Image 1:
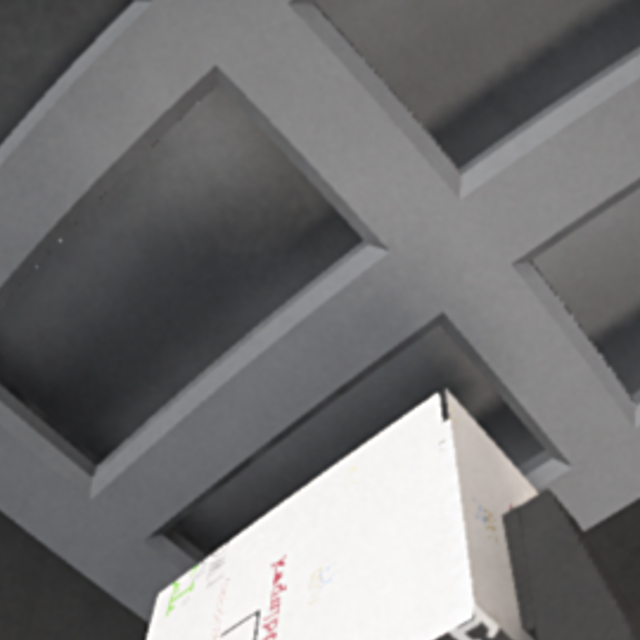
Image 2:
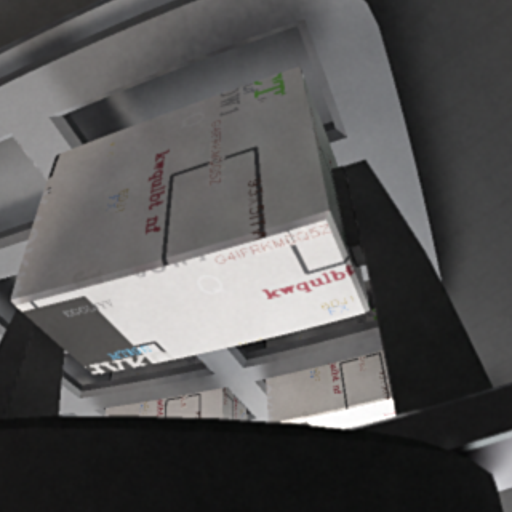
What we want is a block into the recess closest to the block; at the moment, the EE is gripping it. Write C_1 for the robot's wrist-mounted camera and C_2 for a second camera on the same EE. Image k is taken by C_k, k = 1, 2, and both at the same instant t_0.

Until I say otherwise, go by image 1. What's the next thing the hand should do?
It's lined up and straight, so guide it straight in.
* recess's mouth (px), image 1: (348,504)
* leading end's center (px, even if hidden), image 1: (348,552)
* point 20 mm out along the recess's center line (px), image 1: (345,593)
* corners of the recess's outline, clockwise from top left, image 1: (159,542), (440,330), (555,465), (281,637)
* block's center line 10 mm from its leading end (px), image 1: (346,600)
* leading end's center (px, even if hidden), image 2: (196,156)
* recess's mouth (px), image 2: (198,126)
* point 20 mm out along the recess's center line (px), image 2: (195,185)
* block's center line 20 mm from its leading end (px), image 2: (192,225)
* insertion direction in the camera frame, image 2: [-0.04, -0.65, 0.76]
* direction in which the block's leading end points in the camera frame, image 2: [-0.04, -0.65, 0.76]
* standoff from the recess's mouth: 11.3 mm
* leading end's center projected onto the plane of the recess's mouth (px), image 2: (197,125)
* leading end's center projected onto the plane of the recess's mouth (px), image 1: (350,505)
